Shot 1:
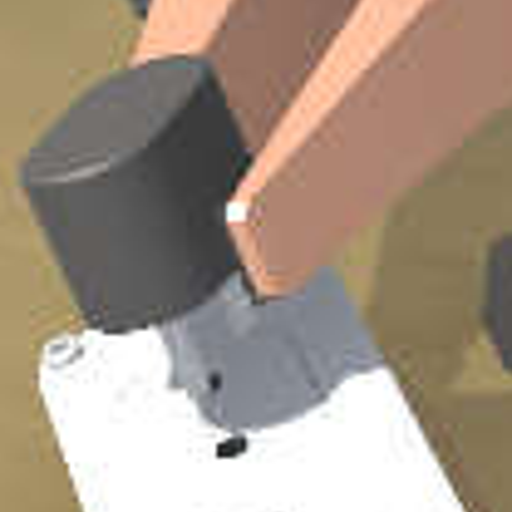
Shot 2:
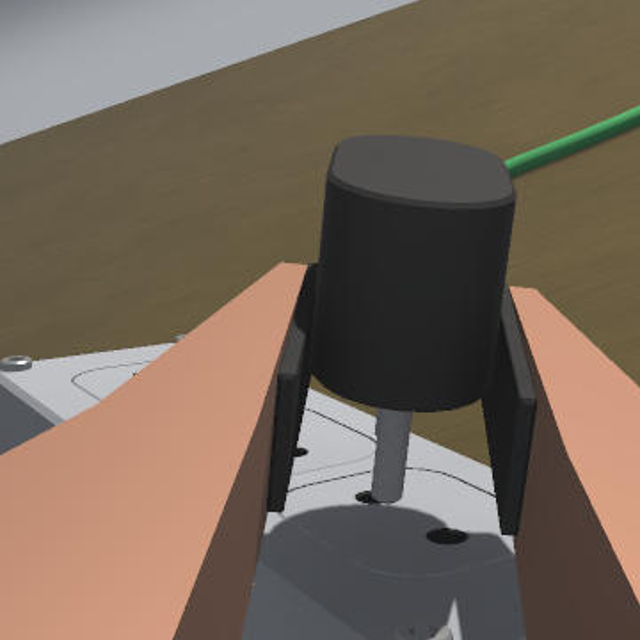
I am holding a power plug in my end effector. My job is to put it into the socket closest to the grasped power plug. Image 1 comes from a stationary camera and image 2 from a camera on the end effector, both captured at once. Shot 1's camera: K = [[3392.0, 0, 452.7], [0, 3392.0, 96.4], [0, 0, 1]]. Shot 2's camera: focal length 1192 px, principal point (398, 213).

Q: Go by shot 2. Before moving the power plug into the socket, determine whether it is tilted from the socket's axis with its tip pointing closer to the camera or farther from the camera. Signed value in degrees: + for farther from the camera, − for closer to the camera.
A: 8
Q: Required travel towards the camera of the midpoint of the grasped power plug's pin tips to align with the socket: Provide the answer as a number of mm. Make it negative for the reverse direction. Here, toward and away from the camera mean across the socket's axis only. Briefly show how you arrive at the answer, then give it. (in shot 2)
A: Shot 2: tip at (387, 466), socket at (408, 515)
Shot 1: tip at (224, 361), socket at (218, 416)
Let g be the gap along the axis, d the offset away from shot 2's camera, and s the offset to the right in shot 2
s ≈ -3.2 mm
In shot 2 it looks 7.0 mm out along the axis: 0.93 g + 0.36 d = 7.0
In shot 1 it looks 7.4 mm out along the axis: 0.83 g - 0.46 d + 0.32 s = 7.4
Solving: g = 8.6 mm, d = -2.8 mm
Answer: -2.8
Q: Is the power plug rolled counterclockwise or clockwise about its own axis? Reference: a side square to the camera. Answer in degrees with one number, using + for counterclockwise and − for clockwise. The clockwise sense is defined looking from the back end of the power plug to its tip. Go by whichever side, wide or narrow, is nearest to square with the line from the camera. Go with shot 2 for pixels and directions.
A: 2
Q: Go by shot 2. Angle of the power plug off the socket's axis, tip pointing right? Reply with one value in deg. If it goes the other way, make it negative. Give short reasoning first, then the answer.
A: Tip at (387, 466)
30 mm back along its center line: (409, 269)
If it were straight, that would be at (388, 261)
The difference has a component of 21.8 px right
At about 7.11 px/mm, that's 21.8 / 7.11 = 3.1 mm
Its back end leans asin(3.1 / 30) = 6° that way, so its tip points left
Answer: -6
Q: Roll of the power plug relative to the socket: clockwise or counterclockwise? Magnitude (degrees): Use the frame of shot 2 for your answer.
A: Clockwise, 34°
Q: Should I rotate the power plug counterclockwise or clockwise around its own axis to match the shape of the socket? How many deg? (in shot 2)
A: Counterclockwise, 34°
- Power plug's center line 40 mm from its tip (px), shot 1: (126, 142)
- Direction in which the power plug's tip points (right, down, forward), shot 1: [0.35, 0.87, 0.35]
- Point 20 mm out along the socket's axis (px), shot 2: (409, 384)
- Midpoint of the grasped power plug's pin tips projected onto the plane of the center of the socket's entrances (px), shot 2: (387, 522)
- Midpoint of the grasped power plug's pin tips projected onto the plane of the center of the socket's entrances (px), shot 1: (242, 403)
